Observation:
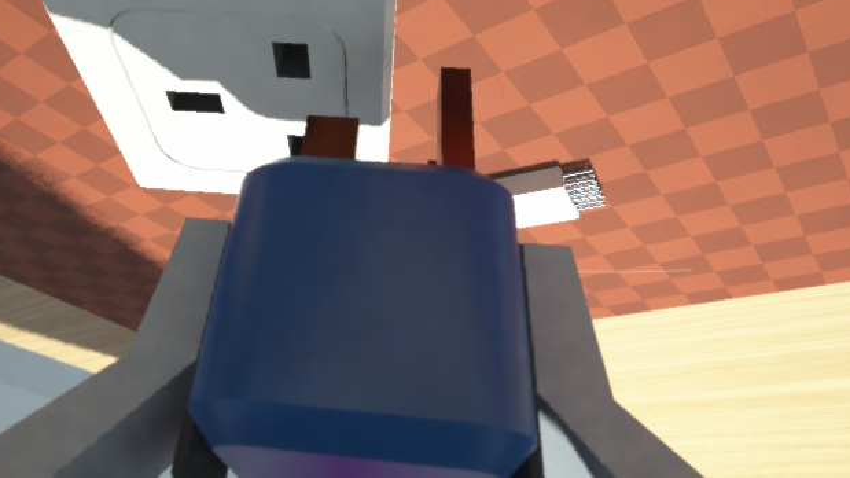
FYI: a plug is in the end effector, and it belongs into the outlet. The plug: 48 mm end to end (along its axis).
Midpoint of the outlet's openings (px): (240, 105)
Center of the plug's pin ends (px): (382, 125)
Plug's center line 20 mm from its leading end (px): (374, 243)
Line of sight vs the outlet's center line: 53°
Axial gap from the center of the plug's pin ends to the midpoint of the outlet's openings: 4 mm
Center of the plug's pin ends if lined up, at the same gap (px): (235, 122)
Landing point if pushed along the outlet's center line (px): (383, 107)

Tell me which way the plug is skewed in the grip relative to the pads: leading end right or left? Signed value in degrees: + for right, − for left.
0

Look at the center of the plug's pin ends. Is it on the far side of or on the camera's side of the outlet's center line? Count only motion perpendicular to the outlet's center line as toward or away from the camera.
Camera's side

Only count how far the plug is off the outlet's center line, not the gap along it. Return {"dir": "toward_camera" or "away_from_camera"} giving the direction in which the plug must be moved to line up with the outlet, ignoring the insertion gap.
{"dir": "away_from_camera"}

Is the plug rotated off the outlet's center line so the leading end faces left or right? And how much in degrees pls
0°
